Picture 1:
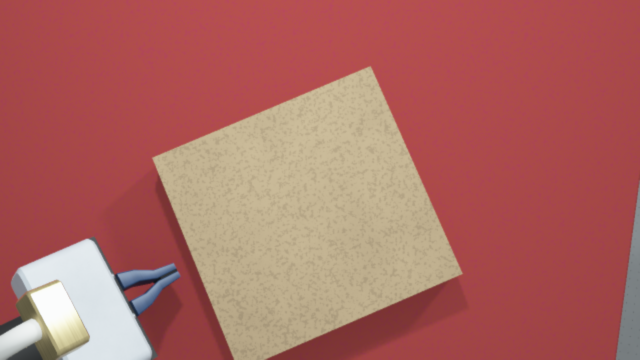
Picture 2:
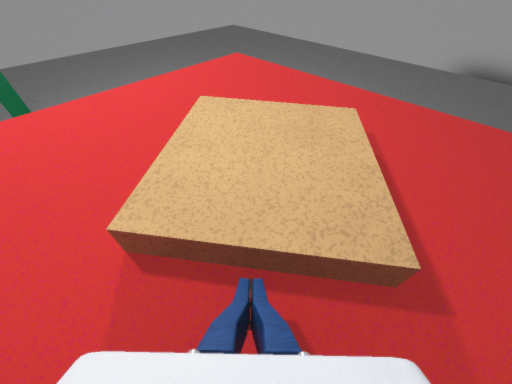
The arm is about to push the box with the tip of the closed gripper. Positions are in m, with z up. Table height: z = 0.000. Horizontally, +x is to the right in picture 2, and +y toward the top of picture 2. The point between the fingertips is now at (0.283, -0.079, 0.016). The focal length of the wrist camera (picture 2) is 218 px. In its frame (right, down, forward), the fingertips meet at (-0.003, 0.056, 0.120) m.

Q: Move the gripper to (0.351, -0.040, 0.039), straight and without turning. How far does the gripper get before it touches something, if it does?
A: About 0.034 m

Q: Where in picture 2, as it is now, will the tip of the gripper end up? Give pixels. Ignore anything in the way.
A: (365, 214)

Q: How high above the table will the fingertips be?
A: 0.039 m

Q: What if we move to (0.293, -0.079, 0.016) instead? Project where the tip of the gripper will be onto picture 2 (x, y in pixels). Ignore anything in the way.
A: (269, 293)

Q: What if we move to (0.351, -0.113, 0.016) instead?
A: (402, 374)

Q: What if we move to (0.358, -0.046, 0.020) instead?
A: (366, 239)

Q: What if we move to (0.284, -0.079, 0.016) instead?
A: (253, 293)
